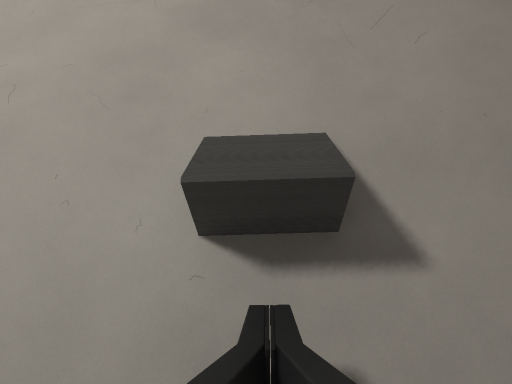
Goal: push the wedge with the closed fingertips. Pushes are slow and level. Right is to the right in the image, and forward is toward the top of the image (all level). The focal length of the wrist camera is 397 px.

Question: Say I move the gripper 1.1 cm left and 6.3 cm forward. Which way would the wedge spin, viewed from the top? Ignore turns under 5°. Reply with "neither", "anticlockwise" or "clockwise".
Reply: clockwise
